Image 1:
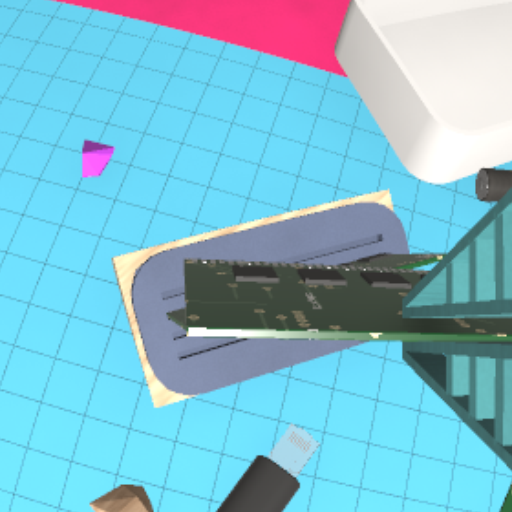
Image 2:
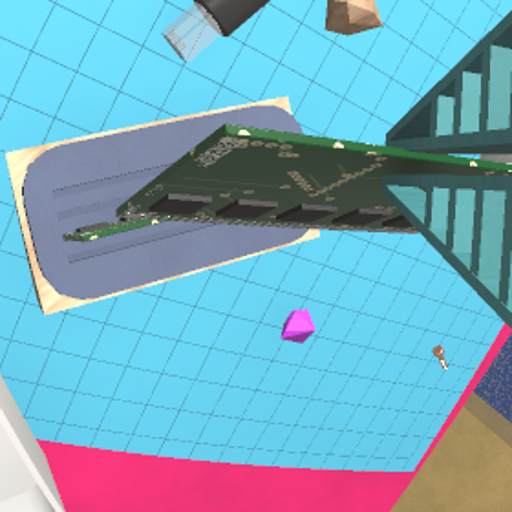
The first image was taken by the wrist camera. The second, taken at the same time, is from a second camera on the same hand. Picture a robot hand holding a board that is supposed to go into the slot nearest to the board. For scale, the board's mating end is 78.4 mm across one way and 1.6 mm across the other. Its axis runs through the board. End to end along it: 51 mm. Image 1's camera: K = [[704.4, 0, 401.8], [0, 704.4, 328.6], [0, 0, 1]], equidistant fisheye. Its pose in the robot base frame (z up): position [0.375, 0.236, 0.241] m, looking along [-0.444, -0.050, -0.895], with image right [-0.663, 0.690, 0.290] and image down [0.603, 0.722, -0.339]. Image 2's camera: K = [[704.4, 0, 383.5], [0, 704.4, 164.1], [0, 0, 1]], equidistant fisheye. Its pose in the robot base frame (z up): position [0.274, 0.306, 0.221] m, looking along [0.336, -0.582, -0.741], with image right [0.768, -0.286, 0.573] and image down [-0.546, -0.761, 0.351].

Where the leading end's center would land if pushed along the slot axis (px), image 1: (272, 265)
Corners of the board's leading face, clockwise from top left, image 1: (191, 258), (498, 274), (497, 280), (191, 265)
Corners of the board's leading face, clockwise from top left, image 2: (123, 210), (408, 227), (409, 233), (123, 217)

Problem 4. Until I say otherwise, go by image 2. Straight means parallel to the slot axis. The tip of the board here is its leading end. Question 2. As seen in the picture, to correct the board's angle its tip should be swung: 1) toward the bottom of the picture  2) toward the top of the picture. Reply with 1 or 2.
2
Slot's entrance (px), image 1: (276, 264)
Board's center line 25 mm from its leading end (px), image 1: (383, 296)

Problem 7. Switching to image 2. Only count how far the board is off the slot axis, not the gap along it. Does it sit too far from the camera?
Yes.

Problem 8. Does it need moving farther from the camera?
No.
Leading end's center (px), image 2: (282, 224)
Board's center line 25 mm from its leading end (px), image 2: (346, 196)
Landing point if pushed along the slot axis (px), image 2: (190, 227)

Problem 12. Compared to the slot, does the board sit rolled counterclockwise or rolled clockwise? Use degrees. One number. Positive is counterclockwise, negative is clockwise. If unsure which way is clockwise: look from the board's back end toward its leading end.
-16.2

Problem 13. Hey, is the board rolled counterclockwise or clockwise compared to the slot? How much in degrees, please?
16.2° clockwise
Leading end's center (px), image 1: (353, 269)
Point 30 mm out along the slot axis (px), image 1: (303, 265)

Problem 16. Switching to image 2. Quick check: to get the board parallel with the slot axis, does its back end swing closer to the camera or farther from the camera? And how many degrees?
7.7° closer
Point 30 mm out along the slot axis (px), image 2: (215, 227)
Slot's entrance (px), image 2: (186, 228)
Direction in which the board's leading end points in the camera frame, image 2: [-0.62, 0.29, 0.73]

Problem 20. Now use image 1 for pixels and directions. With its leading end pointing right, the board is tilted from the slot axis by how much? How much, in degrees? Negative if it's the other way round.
7.3
